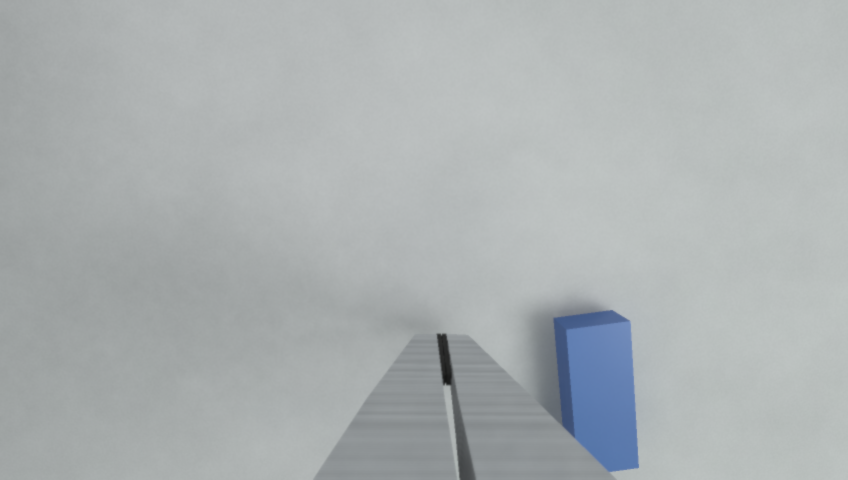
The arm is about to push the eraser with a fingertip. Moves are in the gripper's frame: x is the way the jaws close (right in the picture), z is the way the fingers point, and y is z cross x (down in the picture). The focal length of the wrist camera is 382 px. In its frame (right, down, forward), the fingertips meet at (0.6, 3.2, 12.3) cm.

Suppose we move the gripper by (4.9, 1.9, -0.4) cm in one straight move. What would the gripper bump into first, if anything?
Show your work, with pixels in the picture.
Path of the gripper's tip: (441, 338) to (587, 396)
Height above the table: 0.7 cm to 0.7 cm
After 3.5 cm, a finger hits the eraser at (571, 379).
Answer: The eraser

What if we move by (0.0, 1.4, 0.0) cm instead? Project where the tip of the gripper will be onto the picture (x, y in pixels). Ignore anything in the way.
(439, 374)

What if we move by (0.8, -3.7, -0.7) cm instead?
(478, 236)

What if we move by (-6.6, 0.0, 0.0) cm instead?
(233, 335)
